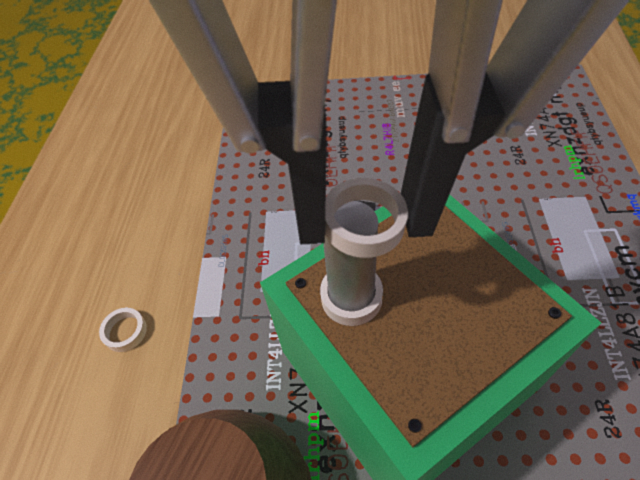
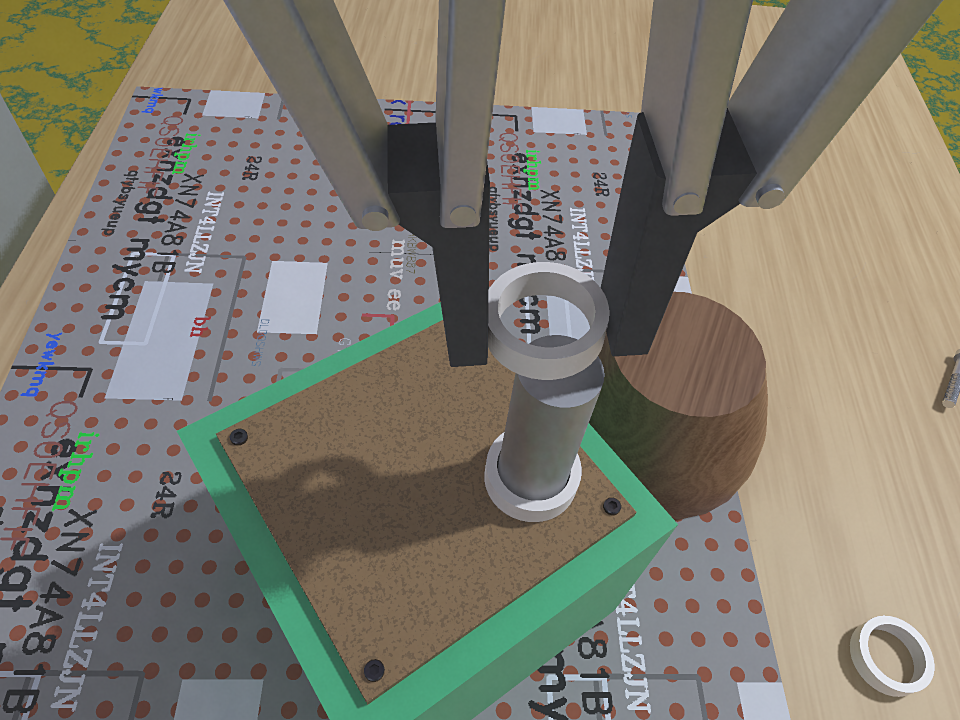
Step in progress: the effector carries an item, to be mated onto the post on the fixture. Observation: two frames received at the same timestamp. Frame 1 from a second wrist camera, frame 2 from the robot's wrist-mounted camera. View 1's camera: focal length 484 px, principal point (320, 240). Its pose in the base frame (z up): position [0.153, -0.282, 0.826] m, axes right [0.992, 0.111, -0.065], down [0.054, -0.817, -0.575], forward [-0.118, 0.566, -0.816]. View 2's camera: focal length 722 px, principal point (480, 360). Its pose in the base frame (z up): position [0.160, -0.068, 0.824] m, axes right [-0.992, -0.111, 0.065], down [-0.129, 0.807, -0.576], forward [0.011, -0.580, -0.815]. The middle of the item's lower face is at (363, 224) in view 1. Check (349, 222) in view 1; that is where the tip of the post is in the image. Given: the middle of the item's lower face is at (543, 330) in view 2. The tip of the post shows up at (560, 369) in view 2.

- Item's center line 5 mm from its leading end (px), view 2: (545, 317)

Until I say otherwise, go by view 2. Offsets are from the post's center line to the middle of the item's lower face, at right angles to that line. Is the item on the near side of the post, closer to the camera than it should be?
No

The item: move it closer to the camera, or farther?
Closer
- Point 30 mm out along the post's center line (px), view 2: (582, 289)

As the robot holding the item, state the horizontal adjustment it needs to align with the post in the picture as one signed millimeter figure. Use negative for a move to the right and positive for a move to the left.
-6.3 mm
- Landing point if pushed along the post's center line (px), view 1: (363, 235)

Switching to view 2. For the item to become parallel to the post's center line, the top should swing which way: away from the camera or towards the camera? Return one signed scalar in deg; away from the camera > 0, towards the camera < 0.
1

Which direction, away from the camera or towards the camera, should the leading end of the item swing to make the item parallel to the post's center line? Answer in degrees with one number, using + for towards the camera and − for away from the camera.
1
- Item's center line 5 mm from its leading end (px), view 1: (364, 215)
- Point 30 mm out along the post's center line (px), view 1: (348, 167)

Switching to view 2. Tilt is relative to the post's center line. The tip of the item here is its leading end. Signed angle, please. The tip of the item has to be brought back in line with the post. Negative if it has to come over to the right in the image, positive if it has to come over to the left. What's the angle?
4°

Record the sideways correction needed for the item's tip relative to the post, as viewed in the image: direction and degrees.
Left, 4°
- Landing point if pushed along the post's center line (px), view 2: (539, 348)

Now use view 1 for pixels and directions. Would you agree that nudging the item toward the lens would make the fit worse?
Yes

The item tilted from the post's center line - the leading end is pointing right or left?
Left
